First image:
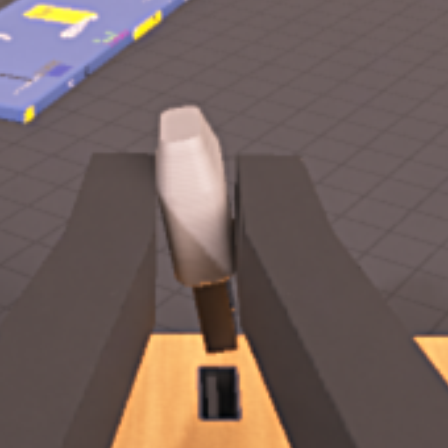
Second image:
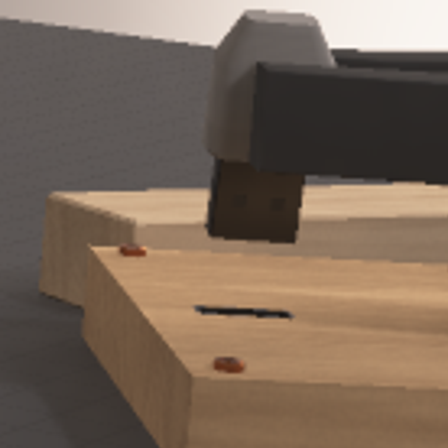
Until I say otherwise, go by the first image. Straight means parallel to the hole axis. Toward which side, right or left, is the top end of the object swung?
left
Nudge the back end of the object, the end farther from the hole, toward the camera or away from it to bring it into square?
Away from it
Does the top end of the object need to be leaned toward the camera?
No
